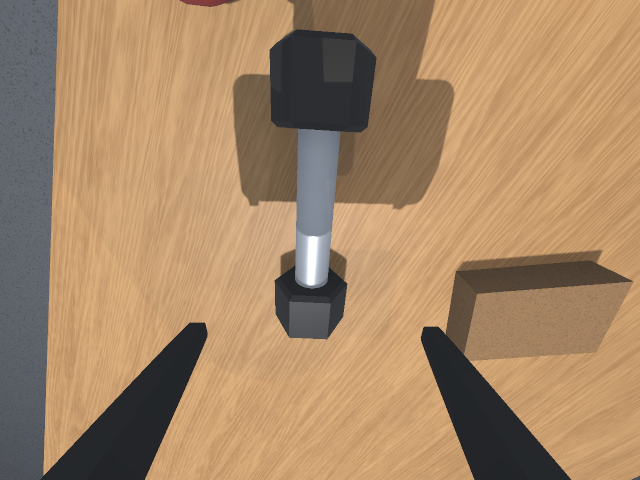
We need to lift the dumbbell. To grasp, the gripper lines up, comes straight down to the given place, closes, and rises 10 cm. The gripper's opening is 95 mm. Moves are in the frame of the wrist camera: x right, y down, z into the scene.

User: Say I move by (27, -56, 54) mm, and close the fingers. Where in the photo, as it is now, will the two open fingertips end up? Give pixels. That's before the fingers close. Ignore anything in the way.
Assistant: (285, 213) and (428, 217)

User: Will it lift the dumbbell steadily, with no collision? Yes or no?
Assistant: Yes

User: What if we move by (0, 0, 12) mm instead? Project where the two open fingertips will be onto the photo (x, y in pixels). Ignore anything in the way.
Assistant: (218, 319) and (411, 322)

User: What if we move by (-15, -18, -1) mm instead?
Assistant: (171, 288) and (389, 292)
